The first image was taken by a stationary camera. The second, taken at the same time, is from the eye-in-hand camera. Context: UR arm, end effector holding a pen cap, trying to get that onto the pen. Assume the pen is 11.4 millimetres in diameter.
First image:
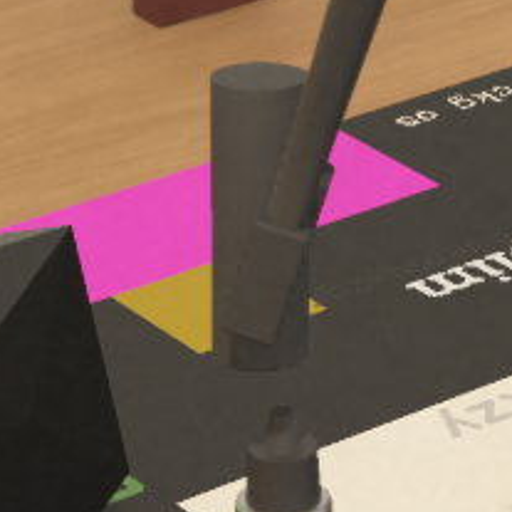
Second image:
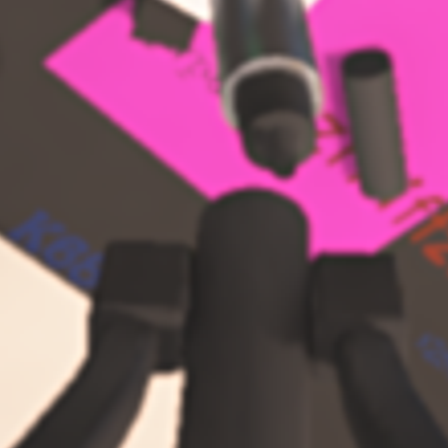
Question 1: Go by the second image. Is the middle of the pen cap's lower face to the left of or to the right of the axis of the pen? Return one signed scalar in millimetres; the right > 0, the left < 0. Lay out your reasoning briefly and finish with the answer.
Leading end at (254,227), pen at (284,170)
Gap along the axis ≈ 6.9 mm
Pushed straight on, it lands at (249,193)
Its miss has a component of 37.5 px to the left
Scale that way ≈ 7.71 px/mm
Offset = 37.5 / 7.71 = 4.9 mm
Answer: -4.9
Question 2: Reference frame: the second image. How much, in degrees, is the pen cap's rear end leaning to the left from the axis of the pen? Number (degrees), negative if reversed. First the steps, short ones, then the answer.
Leading end at (254,227)
30 mm back along its center line: (244,409)
If it were straight, that would be at (278,408)
The difference has a component of 34.3 px to the left
At about 9.16 px/mm, that's 34.3 / 9.16 = 3.7 mm
Its rear end leans asin(3.7 / 30) = 7° that way, so its leading end points to the right
Answer: +7
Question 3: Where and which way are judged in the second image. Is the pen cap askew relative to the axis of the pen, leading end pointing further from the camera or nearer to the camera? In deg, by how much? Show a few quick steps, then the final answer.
Leading end at (254,227)
30 mm back along its center line: (244,409)
If it were straight, that would be at (278,408)
The difference has a component of 2.9 px nearer to the camera
At about 6.06 px/mm, that's 2.9 / 6.06 = 0.5 mm
Its rear end leans asin(0.5 / 30) = 1° that way, so its leading end points further from the camera
Answer: further, 1°
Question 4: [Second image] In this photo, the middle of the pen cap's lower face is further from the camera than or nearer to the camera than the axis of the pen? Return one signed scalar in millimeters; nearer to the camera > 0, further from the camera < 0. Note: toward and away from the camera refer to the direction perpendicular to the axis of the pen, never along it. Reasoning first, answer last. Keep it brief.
The second image: leading end at (254,227), pen at (284,170)
The first image: leading end at (261,354), pen at (282,410)
Let g be the gap along the axis, d the offset away from the second image's camera, and s the offset to the right in the second image
s ≈ -4.9 mm
In the second image it looks 6.5 mm out along the axis: 0.64 g + 0.77 d + 0.02 s = 6.5
In the first image it looks 8.3 mm out along the axis: 0.88 g - 0.02 d - 0.48 s = 8.3
Solving: g = 6.8 mm, d = 2.9 mm
Answer: -2.9
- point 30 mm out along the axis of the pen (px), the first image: (279,228)
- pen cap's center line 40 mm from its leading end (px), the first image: (259,96)
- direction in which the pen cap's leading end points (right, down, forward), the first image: [-0.02, 0.96, 0.27]
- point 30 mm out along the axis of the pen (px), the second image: (312,338)
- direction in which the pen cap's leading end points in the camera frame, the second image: [-0.04, -0.60, 0.80]
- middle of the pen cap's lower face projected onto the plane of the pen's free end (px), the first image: (261,395)
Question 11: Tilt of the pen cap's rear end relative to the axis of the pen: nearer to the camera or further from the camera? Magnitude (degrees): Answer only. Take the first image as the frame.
further, 7°
